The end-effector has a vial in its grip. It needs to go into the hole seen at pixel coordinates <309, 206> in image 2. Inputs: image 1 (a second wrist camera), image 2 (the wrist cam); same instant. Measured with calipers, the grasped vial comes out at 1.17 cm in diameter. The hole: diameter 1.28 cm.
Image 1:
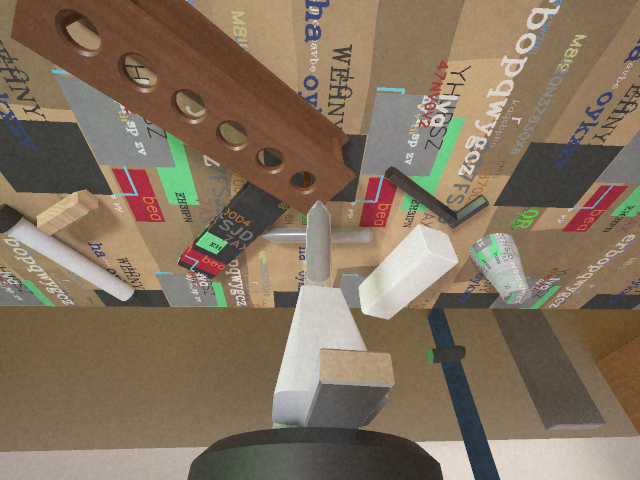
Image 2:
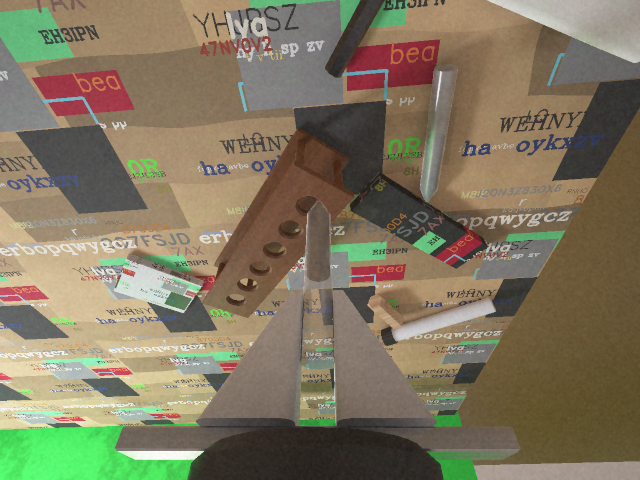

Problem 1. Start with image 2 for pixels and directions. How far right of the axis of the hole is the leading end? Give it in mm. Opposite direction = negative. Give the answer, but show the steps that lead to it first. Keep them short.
Leading end at (318, 202), hole at (309, 206)
Gap along the axis ≈ 8.0 mm
Pushed straight in, it lands at (318, 193)
Its miss has a component of 9.7 px right
Scale that way ≈ 1.81 px/mm
Offset = 9.7 / 1.81 = 5.4 mm
Answer: 5.4

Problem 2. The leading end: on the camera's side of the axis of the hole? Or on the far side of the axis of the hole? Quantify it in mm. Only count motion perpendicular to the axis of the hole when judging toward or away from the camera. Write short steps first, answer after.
Image 2: leading end at (318, 202), hole at (309, 206)
Image 1: leading end at (319, 202), hole at (303, 183)
Let g be the gap along the axis, d the offset away from image 2's camera, and s the offset to the right in image 2
s ≈ 5.4 mm
In image 2 it looks -2.3 mm out along the axis: 0.61 g + 0.79 d - 0.02 s = -2.3
In image 1 it looks 8.1 mm across the axis (right is positive): -0.99 d - 0.13 s = 8.1
Solving: g = 7.9 mm, d = -8.9 mm
Answer: 8.9 mm to the camera's side

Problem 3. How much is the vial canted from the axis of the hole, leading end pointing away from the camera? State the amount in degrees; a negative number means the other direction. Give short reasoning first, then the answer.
If it were straight, the vial would be seen about 37° from end-on
It's seen about 39° from end-on
Its tail end leans 39 - 37 = 2° away from the camera, so its leading end points towards the camera
Answer: -2
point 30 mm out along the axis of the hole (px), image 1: (303, 222)
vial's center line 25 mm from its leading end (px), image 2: (318, 236)
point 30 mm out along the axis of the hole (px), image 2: (307, 243)
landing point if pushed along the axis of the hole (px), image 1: (318, 193)

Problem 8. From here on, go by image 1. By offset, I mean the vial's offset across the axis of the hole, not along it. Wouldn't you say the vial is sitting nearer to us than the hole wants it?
No
